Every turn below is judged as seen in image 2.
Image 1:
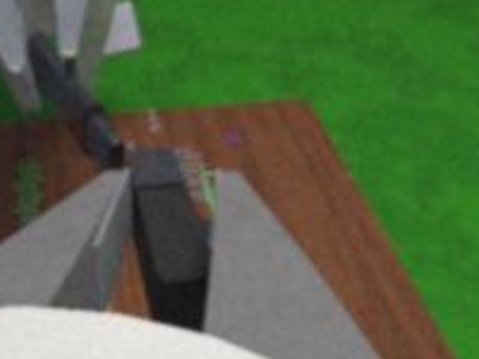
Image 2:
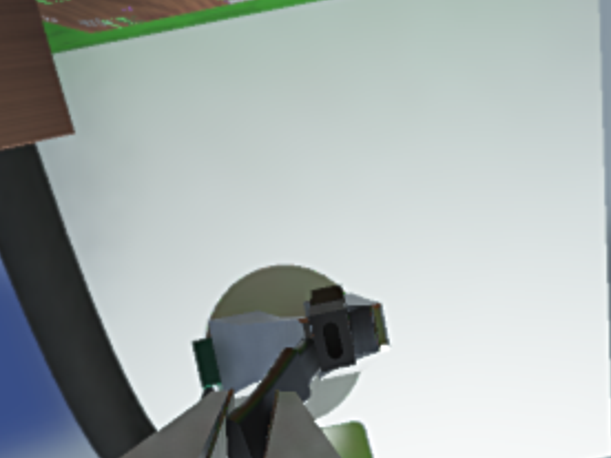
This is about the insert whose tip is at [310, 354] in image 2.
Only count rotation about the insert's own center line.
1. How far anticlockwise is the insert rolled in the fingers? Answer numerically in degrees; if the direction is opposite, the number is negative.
18
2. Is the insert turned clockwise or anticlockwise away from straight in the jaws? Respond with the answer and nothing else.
Anticlockwise
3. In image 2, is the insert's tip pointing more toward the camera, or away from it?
Away
